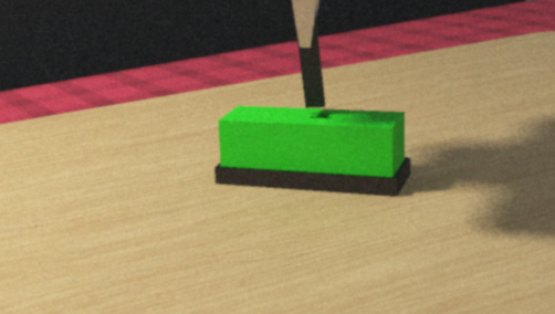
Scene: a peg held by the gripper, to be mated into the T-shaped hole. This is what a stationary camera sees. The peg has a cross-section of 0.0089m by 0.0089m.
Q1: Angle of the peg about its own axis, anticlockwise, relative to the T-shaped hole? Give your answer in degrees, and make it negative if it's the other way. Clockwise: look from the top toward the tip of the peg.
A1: 9
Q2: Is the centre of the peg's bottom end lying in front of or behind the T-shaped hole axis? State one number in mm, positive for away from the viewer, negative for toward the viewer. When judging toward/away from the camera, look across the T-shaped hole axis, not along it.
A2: 6.0
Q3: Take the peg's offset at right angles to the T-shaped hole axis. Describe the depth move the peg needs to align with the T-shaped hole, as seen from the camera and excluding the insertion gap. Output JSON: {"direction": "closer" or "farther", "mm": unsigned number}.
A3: {"direction": "closer", "mm": 6.0}
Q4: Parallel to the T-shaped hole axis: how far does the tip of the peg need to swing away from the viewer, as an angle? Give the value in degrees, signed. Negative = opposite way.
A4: -15
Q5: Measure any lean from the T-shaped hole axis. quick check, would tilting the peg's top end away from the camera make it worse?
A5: no
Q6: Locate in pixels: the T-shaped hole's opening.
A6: (323,115)
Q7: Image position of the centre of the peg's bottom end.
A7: (316,103)
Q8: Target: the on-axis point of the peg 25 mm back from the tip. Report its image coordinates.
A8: (310,54)
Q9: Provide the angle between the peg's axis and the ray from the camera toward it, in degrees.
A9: 61 deg
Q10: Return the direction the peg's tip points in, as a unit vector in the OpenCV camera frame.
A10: [0.18, 0.84, 0.51]
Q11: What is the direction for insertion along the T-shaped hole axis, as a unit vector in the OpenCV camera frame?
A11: [0.07, 0.96, 0.28]
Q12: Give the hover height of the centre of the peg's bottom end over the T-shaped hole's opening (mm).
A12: 4.4 mm
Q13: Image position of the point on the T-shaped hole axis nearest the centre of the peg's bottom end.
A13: (323,106)
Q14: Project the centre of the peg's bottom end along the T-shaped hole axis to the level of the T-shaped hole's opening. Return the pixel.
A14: (316,112)
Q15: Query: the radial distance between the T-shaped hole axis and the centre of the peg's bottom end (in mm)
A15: 6.7 mm
